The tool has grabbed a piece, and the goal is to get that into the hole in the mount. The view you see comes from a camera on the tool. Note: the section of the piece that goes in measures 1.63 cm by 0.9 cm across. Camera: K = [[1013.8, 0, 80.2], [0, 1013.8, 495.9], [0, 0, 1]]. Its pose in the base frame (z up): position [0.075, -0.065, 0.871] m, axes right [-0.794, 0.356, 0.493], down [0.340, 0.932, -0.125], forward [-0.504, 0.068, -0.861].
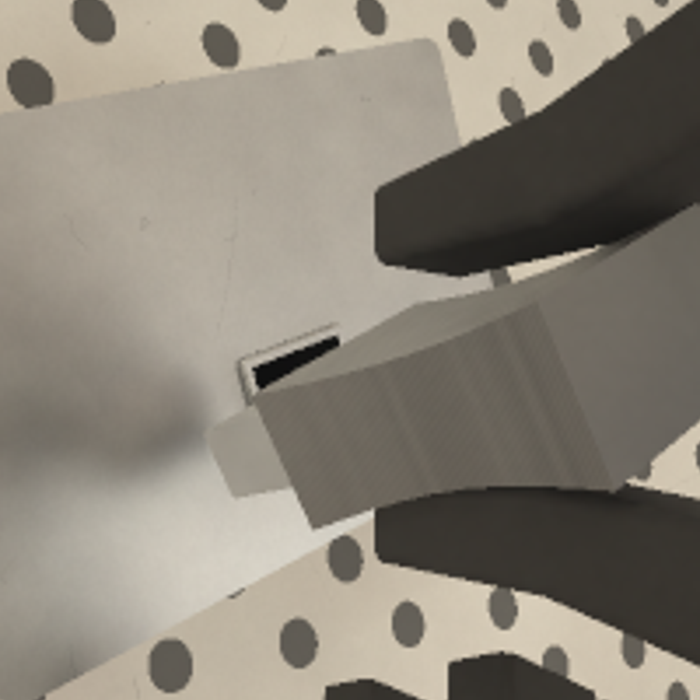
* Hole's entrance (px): [305, 385]
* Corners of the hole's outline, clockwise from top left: [251, 367], [337, 334], [354, 401], [271, 439]
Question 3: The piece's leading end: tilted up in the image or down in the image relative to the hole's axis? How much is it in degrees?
Down, 7.0 degrees
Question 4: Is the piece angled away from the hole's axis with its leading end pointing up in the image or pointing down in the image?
Down
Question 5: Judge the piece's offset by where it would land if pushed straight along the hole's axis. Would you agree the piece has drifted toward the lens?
Yes
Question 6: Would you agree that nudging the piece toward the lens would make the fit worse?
Yes
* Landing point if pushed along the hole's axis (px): [223, 442]
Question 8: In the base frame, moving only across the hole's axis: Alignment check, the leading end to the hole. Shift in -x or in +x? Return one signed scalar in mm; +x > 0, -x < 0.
-17
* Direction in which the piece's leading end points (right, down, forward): [-0.48, 0.12, 0.87]
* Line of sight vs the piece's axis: 39.9 degrees
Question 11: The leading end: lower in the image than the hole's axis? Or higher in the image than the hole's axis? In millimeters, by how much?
Lower, 7 mm
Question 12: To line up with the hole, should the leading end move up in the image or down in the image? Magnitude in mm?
Up, 7 mm
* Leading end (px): [260, 439]
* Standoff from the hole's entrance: 7 mm
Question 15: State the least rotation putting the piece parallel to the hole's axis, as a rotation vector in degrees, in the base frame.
[-7, -1, 0]
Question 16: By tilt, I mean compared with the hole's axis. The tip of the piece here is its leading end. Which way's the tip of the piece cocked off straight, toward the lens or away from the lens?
Away
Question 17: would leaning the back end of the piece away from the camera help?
yes
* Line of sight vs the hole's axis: 45.2 degrees
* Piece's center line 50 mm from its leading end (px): [640, 338]
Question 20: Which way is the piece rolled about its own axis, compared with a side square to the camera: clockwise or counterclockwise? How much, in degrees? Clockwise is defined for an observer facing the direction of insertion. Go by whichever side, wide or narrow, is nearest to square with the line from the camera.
Counterclockwise, 12.5 degrees
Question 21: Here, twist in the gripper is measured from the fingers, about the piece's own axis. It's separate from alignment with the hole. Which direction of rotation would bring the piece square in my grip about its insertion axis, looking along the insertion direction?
Clockwise
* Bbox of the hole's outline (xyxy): [251, 334, 354, 439]
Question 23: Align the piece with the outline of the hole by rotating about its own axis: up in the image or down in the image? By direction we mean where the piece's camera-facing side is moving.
Up
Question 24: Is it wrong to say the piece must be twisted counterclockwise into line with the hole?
Yes
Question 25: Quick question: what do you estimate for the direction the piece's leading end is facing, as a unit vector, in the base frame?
[-0.02, 0.00, -1.00]
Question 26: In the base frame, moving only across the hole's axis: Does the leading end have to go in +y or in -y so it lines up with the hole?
-y
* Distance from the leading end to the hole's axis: 17 mm
